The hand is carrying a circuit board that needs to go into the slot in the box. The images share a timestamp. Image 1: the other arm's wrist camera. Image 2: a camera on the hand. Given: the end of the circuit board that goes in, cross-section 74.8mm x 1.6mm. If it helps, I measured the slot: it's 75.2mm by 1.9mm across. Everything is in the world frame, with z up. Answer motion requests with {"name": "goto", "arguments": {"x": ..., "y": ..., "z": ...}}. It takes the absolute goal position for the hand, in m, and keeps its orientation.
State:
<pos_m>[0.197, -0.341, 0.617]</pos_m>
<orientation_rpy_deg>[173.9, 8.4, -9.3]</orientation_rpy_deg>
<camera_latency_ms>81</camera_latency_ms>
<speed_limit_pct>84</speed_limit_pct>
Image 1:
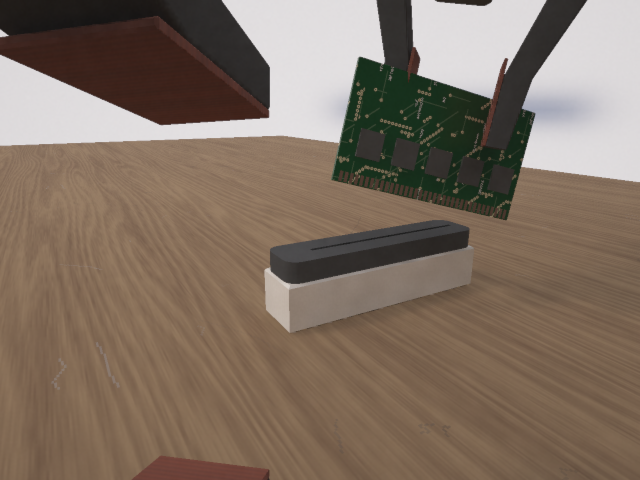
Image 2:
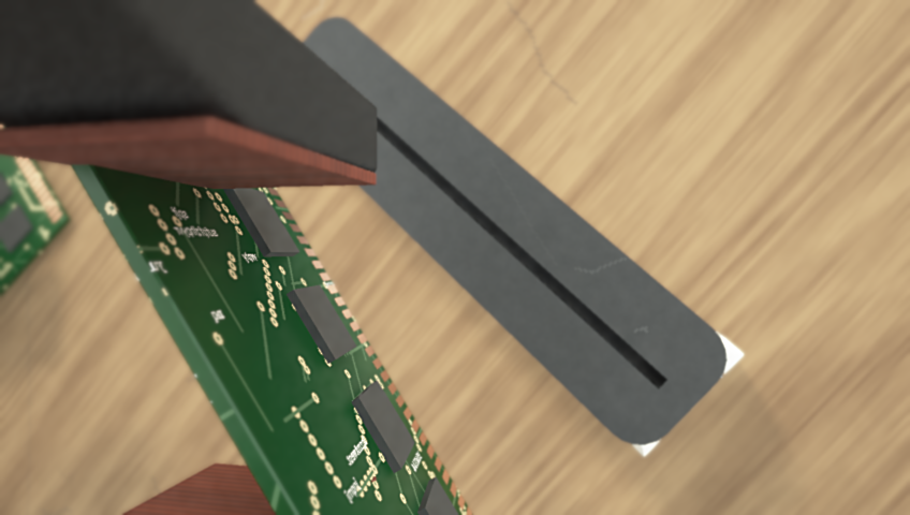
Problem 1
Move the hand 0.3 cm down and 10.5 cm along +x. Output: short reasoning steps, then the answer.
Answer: Now at [0.197, -0.341, 0.617]
Move by [0.105, 0.000, -0.003]
x: 0.197 + 0.105 = 0.302
y: -0.341 + 0.000 = -0.341
z: 0.617 - 0.003 = 0.614
Answer: {"name": "goto", "arguments": {"x": 0.302, "y": -0.341, "z": 0.614}}
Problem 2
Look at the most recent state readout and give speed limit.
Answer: 84%
